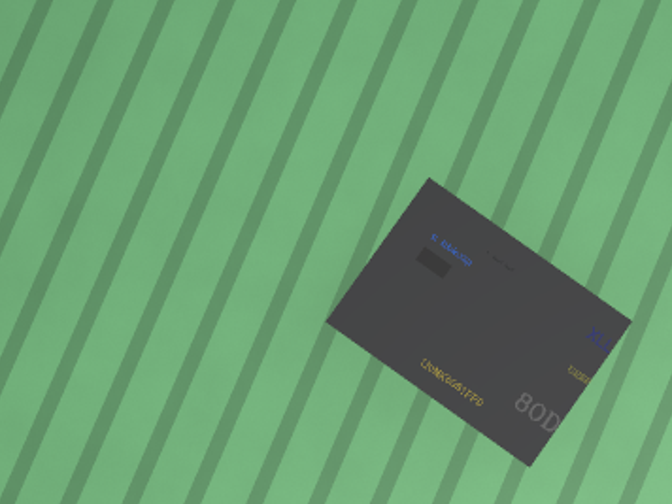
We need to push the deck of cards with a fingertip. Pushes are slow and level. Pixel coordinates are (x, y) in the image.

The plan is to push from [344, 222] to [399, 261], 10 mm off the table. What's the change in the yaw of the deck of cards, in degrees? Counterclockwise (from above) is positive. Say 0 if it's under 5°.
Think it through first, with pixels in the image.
In the image, it goes mostly right.
The center of mass is at [479, 320].
The push's line passes through the center of mass.
Pushing right, through the center of mass, slides it with almost no turn.
Answer: 0
